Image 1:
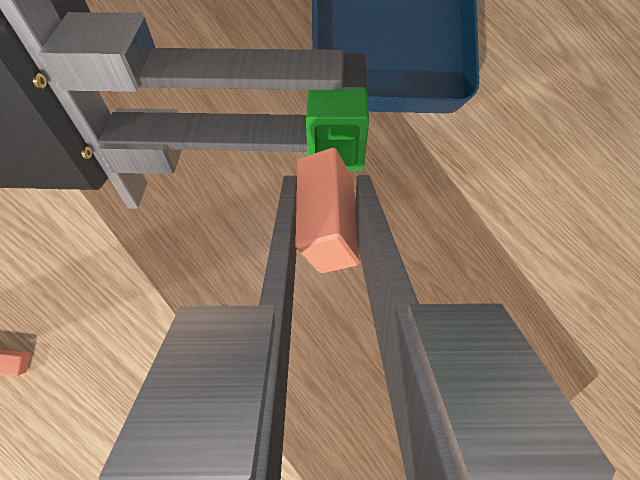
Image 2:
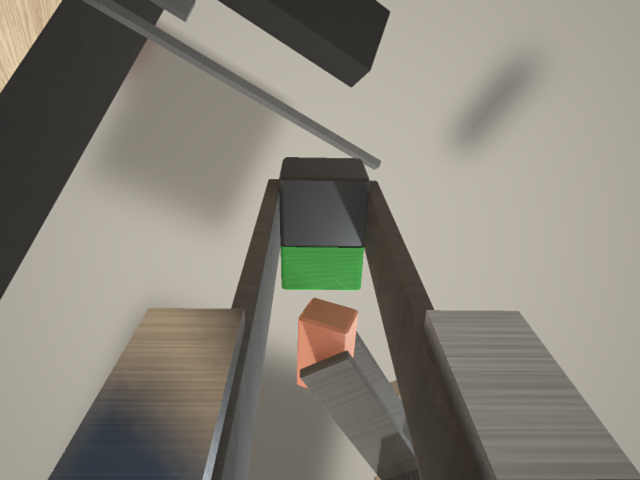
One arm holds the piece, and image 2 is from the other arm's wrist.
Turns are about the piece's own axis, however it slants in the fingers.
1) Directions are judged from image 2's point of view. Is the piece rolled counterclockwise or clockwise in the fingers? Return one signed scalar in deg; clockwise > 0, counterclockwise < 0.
+25
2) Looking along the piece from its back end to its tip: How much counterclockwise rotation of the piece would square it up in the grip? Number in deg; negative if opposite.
-25
